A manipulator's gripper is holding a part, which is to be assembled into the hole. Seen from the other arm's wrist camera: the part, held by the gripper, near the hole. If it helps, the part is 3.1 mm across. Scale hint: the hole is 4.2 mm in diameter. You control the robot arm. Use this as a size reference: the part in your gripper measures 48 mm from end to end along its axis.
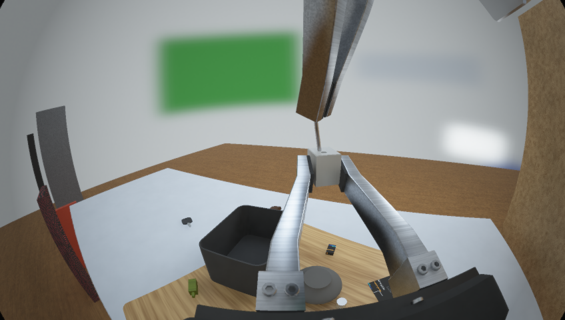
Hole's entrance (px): (323,152)
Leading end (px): (319,150)
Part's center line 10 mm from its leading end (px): (317,137)
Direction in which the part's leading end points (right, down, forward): [0.17, 0.91, 0.38]
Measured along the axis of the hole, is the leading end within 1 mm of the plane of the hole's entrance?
Yes
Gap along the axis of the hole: 0.9 mm
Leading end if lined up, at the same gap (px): (324,151)
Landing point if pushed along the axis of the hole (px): (319,151)
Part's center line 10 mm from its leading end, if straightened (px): (319,137)
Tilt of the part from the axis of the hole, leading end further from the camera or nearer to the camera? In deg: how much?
Hard to tell from this view: somewhere between 1.0° nearer and 31.0° further. A closer look or another angle would help.
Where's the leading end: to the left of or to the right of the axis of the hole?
Left
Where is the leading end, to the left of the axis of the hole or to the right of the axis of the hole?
Left
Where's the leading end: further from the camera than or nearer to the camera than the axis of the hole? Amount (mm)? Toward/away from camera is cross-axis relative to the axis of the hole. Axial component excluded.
Unclear from this view: probably between 2.0 mm nearer and 10.0 mm further. A closer look or another angle would help.
